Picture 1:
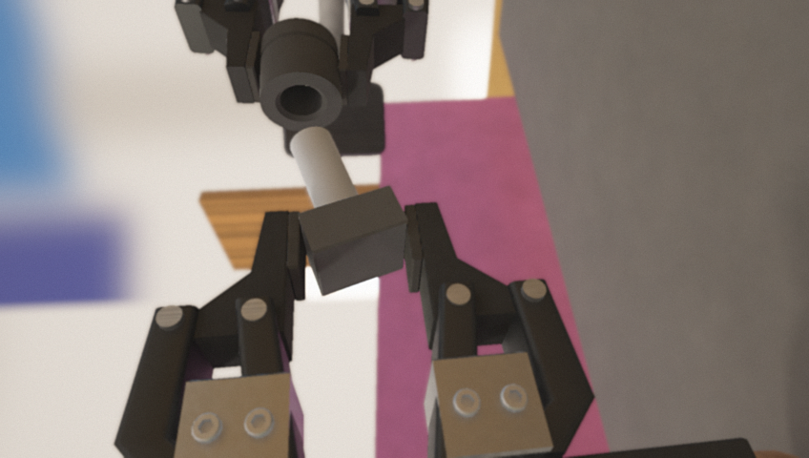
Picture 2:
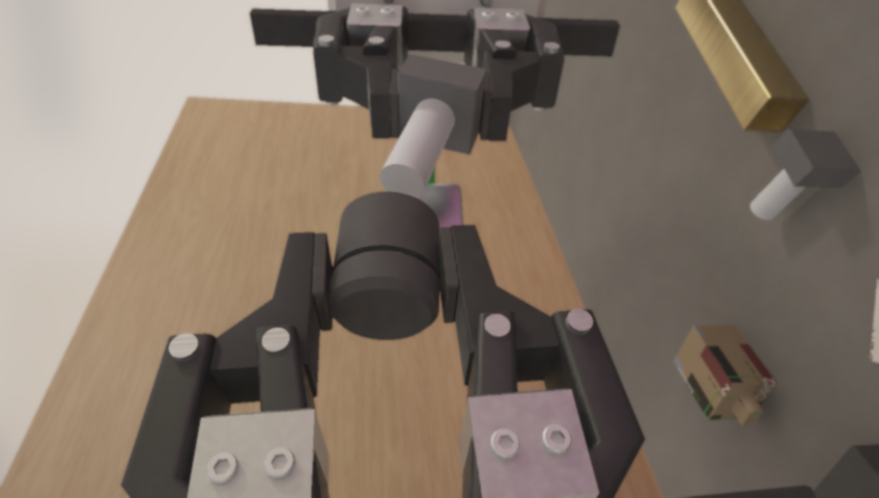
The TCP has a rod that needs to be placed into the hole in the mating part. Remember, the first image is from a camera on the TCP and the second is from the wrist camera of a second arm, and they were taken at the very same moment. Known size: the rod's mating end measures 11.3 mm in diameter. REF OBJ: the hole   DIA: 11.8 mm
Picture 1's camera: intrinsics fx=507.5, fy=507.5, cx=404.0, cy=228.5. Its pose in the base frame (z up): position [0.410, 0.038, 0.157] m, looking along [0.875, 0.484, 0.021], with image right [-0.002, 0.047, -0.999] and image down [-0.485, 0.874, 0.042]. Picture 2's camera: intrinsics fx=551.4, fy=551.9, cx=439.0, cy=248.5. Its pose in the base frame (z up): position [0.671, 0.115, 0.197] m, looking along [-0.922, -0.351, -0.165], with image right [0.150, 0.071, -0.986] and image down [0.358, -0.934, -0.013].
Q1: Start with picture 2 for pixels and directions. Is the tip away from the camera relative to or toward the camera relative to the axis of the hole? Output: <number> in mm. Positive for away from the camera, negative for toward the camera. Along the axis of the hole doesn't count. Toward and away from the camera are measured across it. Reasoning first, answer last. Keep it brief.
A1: Tip at (402, 182), hole at (390, 226)
Gap along the axis ≈ 13.4 mm
Pushed straight in, it lands at (399, 223)
Its miss has a component of 3.5 px toward the camera
Scale that way ≈ 2.91 px/mm
Offset = 3.5 / 2.91 = 1.2 mm
Answer: -1.2
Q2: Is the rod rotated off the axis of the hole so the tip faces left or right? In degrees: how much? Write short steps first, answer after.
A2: Tip at (402, 182)
30 mm back along its center line: (436, 113)
If it were straight, that would be at (406, 106)
The difference has a component of 30.3 px right
At about 3.61 px/mm, that's 30.3 / 3.61 = 8.4 mm
Its rear end leans asin(8.4 / 30) = 16° that way, so its tip points left
Answer: 16° left
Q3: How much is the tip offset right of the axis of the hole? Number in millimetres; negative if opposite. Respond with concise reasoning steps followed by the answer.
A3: Tip at (402, 182), hole at (390, 226)
Gap along the axis ≈ 13.4 mm
Pushed straight in, it lands at (399, 223)
Its miss has a component of 9.1 px right
Scale that way ≈ 4.41 px/mm
Offset = 9.1 / 4.41 = 2.1 mm
Answer: 2.1
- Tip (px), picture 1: (311, 142)
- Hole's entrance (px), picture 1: (301, 103)
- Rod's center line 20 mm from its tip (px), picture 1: (335, 198)
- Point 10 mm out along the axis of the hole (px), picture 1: (302, 130)
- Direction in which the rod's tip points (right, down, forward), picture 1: [-0.39, -0.78, 0.49]
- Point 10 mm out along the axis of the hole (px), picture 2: (392, 195)
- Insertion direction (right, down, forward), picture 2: [0.00, 0.78, -0.63]
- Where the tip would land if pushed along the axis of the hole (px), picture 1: (309, 106)
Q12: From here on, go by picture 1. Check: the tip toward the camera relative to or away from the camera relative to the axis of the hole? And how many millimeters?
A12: 0.9 mm away
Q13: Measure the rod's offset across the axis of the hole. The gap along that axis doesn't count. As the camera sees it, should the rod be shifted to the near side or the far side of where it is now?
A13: the near side
